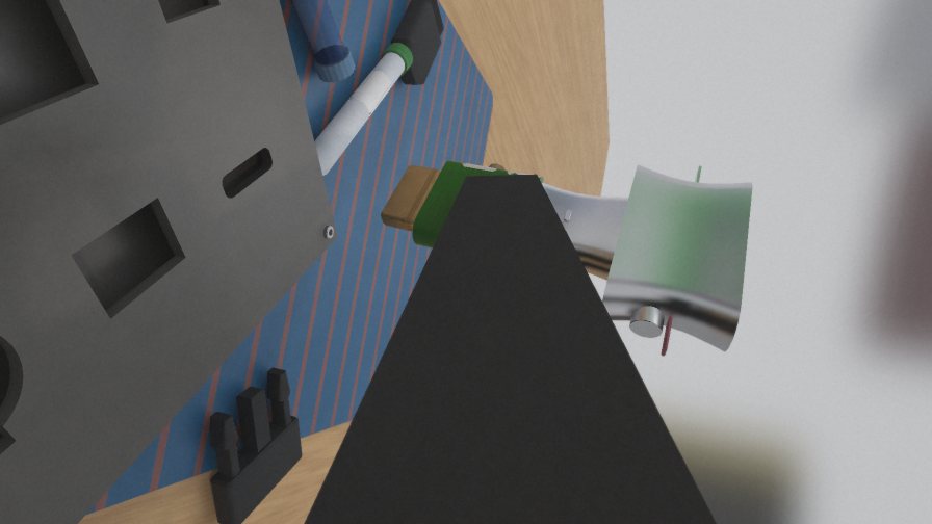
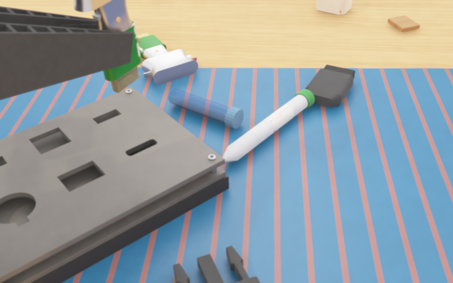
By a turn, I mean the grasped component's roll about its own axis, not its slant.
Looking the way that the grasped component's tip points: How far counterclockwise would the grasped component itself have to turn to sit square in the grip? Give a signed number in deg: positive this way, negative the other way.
-16
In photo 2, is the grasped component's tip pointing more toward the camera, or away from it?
away
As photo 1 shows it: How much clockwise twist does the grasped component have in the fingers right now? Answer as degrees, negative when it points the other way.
-16
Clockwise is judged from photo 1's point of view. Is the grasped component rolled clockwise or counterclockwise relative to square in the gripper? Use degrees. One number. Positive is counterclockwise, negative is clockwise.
+16
